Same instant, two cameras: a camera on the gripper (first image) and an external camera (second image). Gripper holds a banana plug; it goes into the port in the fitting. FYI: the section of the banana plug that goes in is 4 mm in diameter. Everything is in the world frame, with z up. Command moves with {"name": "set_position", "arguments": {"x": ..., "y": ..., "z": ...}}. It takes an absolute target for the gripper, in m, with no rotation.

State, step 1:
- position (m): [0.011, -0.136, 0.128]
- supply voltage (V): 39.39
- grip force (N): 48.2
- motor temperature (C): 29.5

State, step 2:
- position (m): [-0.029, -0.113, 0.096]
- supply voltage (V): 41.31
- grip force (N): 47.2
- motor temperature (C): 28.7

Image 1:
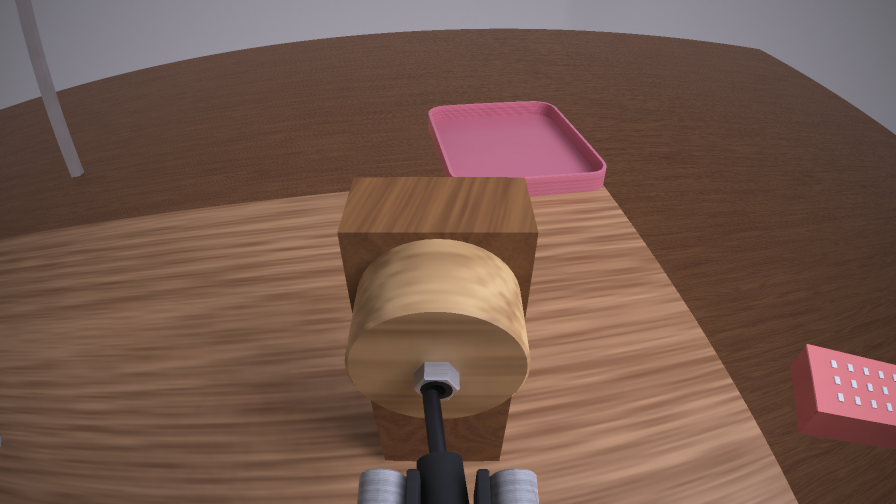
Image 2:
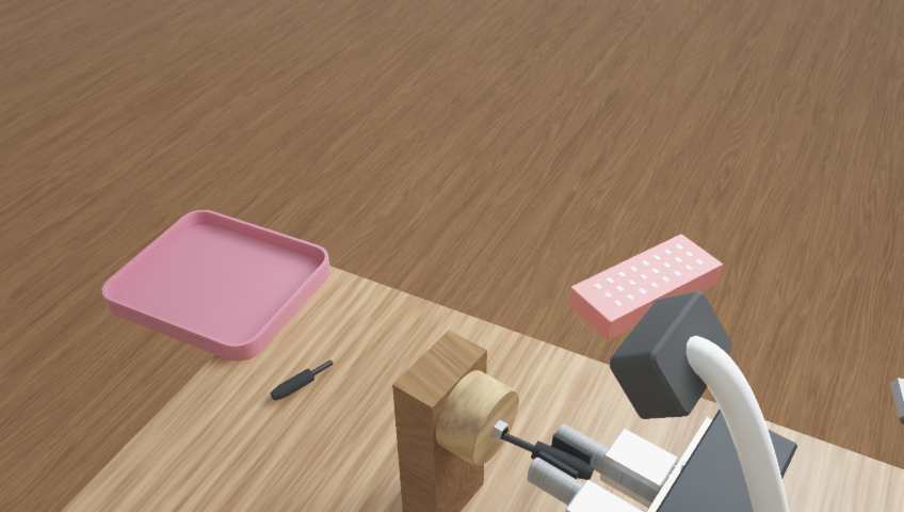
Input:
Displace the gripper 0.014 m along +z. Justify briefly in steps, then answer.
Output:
Now at [-0.029, -0.113, 0.096]
Move by [0.000, 0.000, 0.014]
x: -0.029 + 0.000 = -0.029
y: -0.113 + 0.000 = -0.113
z: 0.096 + 0.014 = 0.110
Answer: {"name": "set_position", "arguments": {"x": -0.029, "y": -0.113, "z": 0.110}}

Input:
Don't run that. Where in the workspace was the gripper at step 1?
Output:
[0.011, -0.136, 0.128]
